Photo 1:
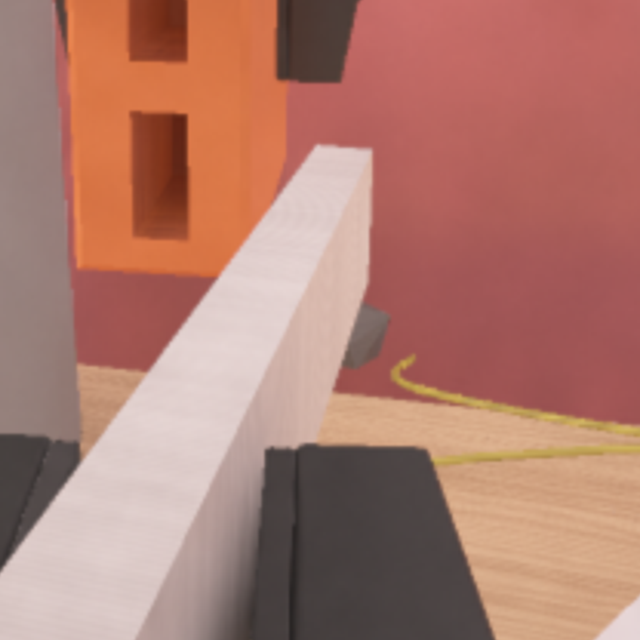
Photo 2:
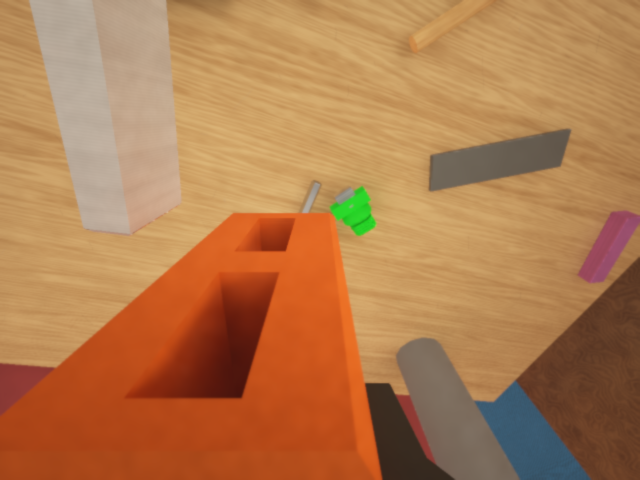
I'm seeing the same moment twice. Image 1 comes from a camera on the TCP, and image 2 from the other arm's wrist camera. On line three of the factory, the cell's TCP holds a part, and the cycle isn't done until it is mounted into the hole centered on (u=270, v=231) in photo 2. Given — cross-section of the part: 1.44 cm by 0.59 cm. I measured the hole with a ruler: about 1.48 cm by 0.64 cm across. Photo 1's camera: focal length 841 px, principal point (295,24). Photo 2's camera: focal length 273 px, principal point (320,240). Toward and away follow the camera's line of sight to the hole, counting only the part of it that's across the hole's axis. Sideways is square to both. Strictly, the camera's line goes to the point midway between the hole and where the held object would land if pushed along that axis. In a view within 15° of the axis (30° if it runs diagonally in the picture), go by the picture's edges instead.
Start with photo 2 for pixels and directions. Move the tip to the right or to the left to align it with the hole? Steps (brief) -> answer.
Tip at (141,217), hole at (270,231)
Gap along the axis ≈ 1.6 mm
Pushed straight in, it lands at (143,227)
Its miss has a component of 124.6 px to the left
Scale that way ≈ 7.04 px/mm
Offset = 124.6 / 7.04 = 17.7 mm
=> Right

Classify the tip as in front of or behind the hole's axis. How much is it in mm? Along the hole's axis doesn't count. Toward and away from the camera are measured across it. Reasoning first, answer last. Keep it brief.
Photo 2: tip at (141,217), hole at (270,231)
Photo 1: tip at (343,211), hole at (159,177)
Let g be the gap along the axis, d the offset away from photo 2's camera, and s the offset to the right in photo 2
s ≈ -17.7 mm
In photo 2 it looks 3.4 mm out along the axis: 0.95 g + 0.31 d + 0.07 s = 3.4
In photo 1 it looks 18.3 mm across the axis (right is positive): 0.83 d - 0.55 s = 18.3
Solving: g = 1.5 mm, d = 10.3 mm
=> Behind, 10.3 mm

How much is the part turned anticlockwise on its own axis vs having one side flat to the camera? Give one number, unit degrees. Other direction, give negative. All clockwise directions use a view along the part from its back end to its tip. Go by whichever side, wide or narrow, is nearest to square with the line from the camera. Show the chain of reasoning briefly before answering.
Across its tip, its midline runs from (125,215) to (156,219)
Square to the camera, that would run from (122,218) to (158,216)
So it's rolled about 33° clockwise
=> -33

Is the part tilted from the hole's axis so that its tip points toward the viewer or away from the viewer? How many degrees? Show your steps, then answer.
If it were straight, the part would be seen about 77° from end-on
It's seen about 70° from end-on
Its back end leans 77 - 70 = 7° toward the viewer, so its tip points away from the viewer
=> Away, 7°

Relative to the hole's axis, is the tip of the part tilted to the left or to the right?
Left
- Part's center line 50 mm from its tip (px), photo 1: (175,557)
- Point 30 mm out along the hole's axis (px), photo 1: (60,324)
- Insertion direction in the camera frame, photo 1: [0.09, -0.19, 0.98]
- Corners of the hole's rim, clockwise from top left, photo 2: (259,218), (295,218), (285,251), (234,251)
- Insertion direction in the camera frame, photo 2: [0.00, 0.94, 0.35]
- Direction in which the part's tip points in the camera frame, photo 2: [-0.13, 0.90, 0.41]
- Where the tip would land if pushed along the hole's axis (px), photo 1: (344,205)
